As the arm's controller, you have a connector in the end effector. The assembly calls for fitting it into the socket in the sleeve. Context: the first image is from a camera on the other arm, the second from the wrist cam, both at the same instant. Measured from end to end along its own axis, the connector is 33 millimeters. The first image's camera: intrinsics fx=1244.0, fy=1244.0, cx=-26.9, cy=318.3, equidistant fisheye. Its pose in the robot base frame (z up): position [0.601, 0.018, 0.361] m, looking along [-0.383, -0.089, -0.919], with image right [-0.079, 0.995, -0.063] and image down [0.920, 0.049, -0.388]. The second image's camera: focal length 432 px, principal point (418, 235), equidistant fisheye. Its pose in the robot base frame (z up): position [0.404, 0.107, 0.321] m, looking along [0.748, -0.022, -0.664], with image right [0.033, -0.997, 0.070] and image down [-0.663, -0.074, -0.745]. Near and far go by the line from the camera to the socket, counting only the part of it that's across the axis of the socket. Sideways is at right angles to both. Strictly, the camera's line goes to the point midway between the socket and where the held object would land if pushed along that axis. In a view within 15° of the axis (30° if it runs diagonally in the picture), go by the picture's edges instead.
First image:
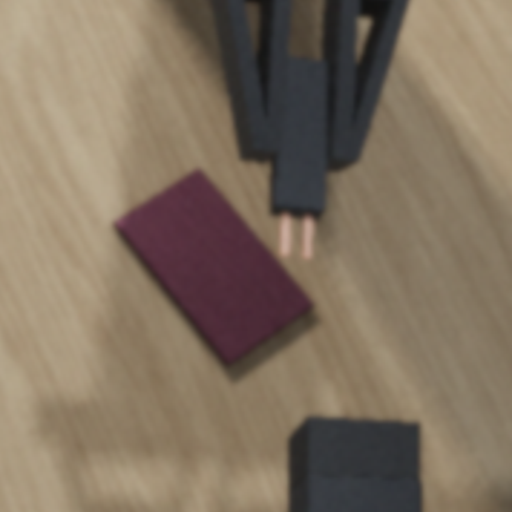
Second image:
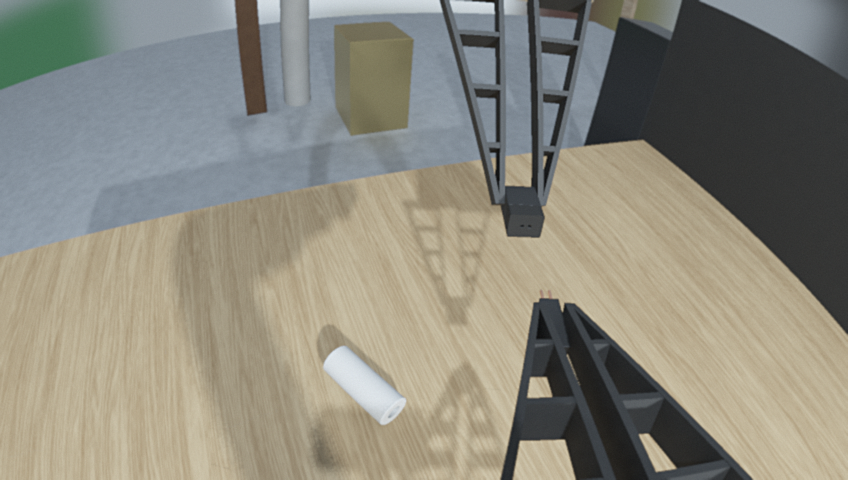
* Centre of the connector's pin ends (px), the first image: (295, 256)
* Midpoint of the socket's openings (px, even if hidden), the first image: (353, 430)
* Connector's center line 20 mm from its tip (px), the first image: (298, 135)
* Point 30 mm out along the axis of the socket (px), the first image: (347, 228)
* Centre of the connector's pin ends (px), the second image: (545, 290)
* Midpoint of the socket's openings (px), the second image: (525, 226)
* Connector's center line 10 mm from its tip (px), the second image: (549, 307)
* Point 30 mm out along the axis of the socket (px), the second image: (537, 273)
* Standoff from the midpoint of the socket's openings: 29.5 mm
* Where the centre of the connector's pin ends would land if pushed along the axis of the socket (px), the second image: (533, 244)
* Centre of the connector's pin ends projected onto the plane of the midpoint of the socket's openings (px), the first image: (297, 447)

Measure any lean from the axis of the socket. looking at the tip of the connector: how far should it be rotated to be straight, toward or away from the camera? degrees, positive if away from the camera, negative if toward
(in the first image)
-4°

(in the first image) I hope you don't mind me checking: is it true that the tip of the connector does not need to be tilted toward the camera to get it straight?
No

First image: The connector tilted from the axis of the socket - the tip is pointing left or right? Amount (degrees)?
3° left

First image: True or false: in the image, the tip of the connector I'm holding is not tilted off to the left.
False

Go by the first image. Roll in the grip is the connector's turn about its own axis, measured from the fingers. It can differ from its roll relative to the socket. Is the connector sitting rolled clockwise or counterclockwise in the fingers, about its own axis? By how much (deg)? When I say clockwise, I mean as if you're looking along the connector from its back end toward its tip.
0°

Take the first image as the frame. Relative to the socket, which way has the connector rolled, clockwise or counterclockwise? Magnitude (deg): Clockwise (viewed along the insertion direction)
1° counterclockwise

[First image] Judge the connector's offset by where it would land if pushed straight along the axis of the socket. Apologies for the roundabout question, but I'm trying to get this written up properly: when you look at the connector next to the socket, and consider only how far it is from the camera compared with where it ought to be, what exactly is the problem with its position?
It's too far from the camera

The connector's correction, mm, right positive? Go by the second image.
-1.1 mm

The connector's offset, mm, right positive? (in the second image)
1.1 mm
